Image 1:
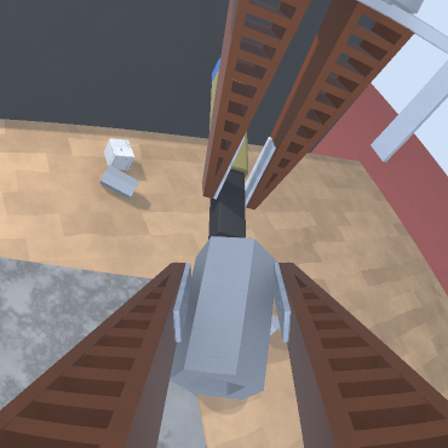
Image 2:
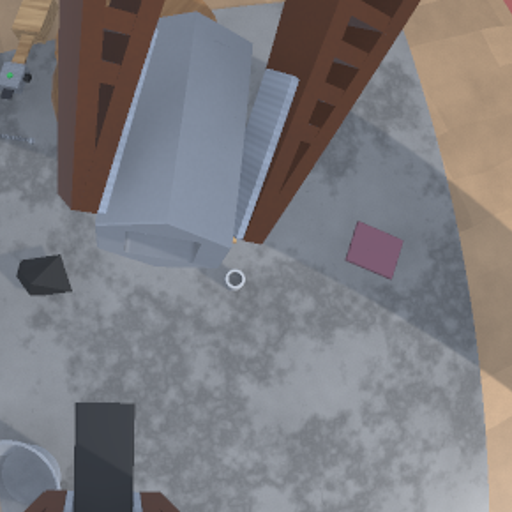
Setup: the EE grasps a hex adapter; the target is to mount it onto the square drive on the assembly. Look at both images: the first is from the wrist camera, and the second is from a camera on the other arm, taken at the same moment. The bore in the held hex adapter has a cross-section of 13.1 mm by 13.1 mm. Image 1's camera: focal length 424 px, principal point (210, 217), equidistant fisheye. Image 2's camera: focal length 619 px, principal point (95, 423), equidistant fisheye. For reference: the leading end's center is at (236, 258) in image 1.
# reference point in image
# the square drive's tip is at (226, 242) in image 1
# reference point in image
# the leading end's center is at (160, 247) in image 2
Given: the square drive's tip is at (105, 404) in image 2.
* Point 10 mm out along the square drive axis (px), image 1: (226, 262)
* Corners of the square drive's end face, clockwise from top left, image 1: (218, 231), (246, 238), (234, 252), (207, 246)
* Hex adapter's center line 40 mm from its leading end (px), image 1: (217, 374)
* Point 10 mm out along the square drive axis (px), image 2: (105, 359)
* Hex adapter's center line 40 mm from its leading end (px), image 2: (187, 64)
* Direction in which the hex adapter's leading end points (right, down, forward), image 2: [-0.16, 0.99, -0.01]
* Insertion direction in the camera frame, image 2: [-0.02, 1.00, -0.02]
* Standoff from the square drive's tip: 26.5 mm
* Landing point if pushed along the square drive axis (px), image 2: (159, 395)
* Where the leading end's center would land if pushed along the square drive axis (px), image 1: (236, 194)
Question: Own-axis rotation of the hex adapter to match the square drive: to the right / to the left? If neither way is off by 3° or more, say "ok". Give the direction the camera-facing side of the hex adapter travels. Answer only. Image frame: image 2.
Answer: ok
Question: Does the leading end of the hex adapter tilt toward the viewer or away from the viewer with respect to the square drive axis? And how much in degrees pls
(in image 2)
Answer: 0°
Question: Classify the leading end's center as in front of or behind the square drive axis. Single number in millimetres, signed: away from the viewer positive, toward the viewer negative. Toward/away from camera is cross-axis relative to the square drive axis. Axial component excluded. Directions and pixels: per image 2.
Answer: -30.8
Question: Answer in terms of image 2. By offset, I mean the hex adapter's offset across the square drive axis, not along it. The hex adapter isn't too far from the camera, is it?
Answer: No, it isn't.
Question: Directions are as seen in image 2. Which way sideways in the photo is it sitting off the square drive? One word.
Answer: right
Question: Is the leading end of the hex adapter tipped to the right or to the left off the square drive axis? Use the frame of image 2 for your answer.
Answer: Left
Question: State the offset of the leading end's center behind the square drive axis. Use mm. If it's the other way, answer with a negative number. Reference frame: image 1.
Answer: -32.4
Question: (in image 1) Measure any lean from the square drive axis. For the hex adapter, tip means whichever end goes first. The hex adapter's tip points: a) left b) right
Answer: b
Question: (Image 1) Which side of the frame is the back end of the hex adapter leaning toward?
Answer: Left
